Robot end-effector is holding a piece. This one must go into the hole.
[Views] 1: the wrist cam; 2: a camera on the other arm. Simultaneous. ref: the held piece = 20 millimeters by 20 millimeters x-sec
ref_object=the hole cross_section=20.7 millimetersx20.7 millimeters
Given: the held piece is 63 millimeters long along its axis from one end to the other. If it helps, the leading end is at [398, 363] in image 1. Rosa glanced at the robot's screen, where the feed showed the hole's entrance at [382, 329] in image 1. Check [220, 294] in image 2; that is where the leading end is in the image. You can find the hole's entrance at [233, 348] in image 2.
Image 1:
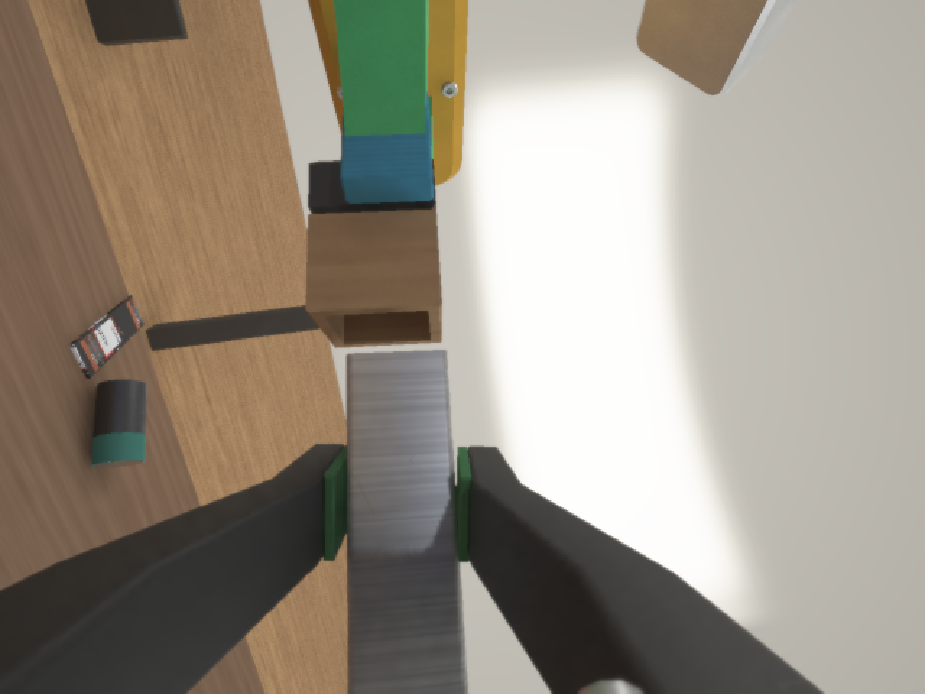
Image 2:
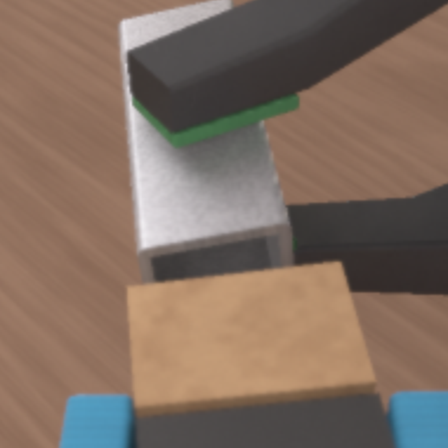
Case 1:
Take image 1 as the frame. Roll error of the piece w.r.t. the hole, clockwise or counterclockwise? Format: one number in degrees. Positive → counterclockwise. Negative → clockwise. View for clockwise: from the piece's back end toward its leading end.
-4

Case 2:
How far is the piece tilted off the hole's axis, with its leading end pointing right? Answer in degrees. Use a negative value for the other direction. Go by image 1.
0

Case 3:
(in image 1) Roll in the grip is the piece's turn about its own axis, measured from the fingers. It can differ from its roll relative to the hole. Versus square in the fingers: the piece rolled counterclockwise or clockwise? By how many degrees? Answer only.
Clockwise, 4°

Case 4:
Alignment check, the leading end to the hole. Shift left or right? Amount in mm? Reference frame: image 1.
Left, 3 mm

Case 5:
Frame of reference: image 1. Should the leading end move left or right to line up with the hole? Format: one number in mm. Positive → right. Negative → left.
-3
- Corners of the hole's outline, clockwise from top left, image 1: [323, 315], [428, 310], [430, 340], [343, 344]
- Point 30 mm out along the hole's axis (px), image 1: [385, 471]
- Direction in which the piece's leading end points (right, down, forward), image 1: [-0.07, -0.96, 0.27]
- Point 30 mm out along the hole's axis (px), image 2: [211, 214]
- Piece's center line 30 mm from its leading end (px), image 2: [199, 168]
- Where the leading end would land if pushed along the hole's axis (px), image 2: [226, 332]
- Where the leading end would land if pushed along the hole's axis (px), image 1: [396, 329]
